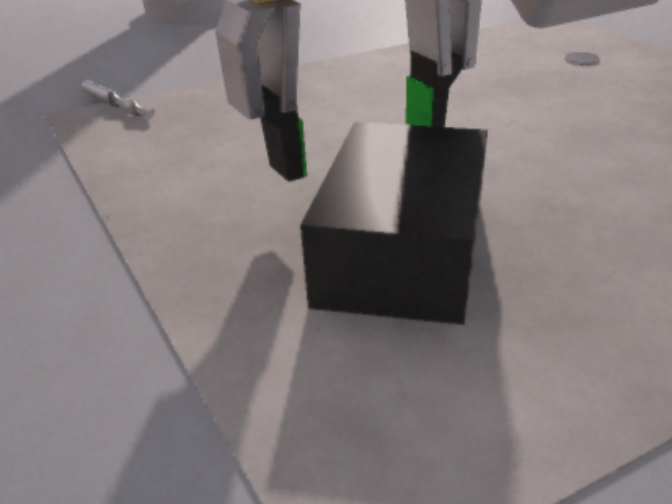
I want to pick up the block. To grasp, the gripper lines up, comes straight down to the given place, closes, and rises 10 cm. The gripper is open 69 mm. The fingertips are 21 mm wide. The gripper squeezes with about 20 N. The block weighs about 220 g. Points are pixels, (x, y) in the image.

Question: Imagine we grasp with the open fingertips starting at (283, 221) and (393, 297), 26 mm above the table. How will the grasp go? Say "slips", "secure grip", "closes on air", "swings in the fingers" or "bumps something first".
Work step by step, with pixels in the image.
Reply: Way in: clear.
The fingers overlap it by 13 mm from their tips.
They meet a corner or a slope.
That's too steep for friction to hold.
Answer: slips
